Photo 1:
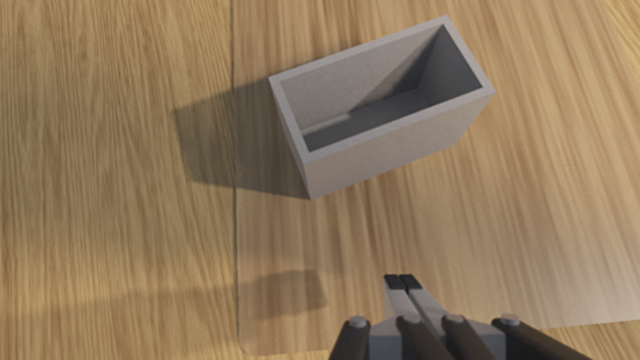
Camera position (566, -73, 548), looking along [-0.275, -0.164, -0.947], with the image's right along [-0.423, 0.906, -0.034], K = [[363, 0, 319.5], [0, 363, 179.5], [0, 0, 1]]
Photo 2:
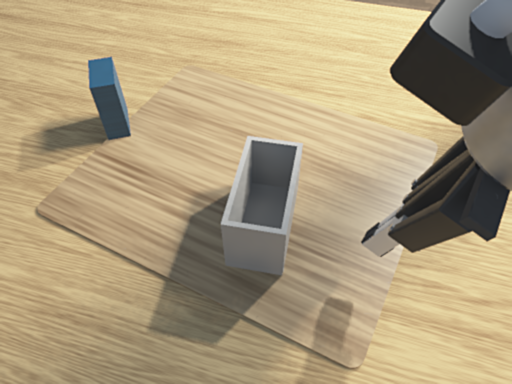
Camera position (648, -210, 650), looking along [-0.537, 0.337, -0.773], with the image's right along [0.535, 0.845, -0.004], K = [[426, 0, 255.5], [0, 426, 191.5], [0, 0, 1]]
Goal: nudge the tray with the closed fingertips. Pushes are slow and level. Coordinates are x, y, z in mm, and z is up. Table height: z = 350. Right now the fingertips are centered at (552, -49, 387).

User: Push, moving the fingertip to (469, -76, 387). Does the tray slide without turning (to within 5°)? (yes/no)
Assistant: no

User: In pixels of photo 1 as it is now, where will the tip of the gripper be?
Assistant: (408, 112)

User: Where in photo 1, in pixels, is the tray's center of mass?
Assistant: (372, 118)
